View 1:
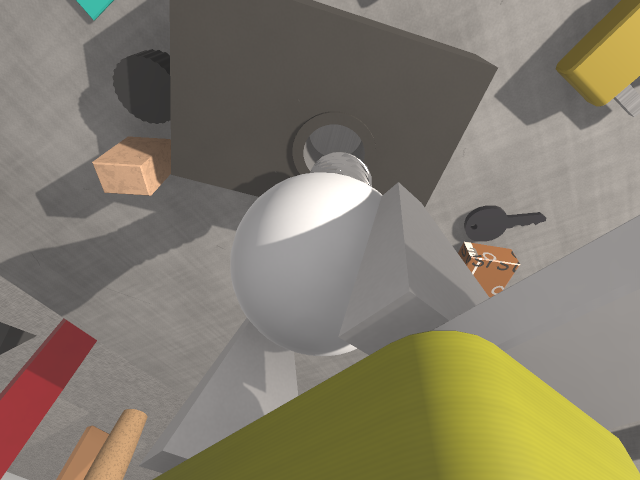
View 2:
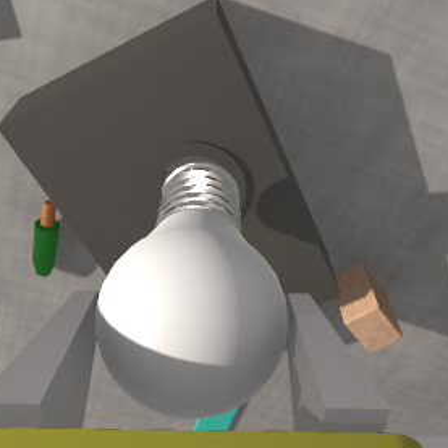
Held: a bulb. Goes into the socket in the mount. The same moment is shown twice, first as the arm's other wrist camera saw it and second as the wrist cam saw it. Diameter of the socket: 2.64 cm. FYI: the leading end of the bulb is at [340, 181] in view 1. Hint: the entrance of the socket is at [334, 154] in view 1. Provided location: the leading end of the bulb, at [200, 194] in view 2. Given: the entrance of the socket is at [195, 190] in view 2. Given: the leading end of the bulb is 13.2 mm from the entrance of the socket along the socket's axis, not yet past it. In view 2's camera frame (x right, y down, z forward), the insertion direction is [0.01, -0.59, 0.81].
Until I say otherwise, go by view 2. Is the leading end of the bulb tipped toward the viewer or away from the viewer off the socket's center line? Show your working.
If it were straight, the bulb would be seen about 29° from end-on
It's seen about 35° from end-on
Its tail end leans 35 - 29 = 6° away from the viewer, so its leading end points toward the viewer
=> toward

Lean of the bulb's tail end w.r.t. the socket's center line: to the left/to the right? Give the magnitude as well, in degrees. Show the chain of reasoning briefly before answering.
Leading end at [200, 194]
50 mm back along its center line: [193, 304]
If it were straight, that would be at [196, 289]
The difference has a component of 2.6 px to the left
At about 3.89 px/mm, that's 2.6 / 3.89 = 0.7 mm
Its tail end leans asin(0.7 / 50) = 1° that way, so its leading end points to the right
=> 1° left

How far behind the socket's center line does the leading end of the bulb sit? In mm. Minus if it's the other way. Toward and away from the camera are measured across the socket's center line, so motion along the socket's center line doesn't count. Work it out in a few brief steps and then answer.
View 2: leading end at [200, 194], socket at [195, 190]
View 1: leading end at [340, 181], socket at [334, 154]
Let g be the gap along the axis, d the offset away from view 2's camera, and s the offset to the right in view 2
s ≈ 1.9 mm
In view 2 it looks 0.9 mm out along the axis: 0.48 g + 0.88 d - 0.01 s = 0.9
In view 1 it looks 10.3 mm out along the axis: 0.4 g - 0.59 d + 0.7 s = 10.3
Solving: g = 13.3 mm, d = -6.2 mm
=> -6.2
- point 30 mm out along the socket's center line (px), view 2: [192, 237]
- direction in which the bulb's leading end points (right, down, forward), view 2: [0.03, -0.68, 0.74]
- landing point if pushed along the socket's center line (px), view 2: [201, 175]
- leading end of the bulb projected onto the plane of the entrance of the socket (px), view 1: [340, 166]

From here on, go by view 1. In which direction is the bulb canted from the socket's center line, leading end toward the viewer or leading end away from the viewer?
away

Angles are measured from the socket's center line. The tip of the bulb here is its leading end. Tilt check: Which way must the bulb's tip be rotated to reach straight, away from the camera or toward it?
The tip must be rotated 5° toward the camera.
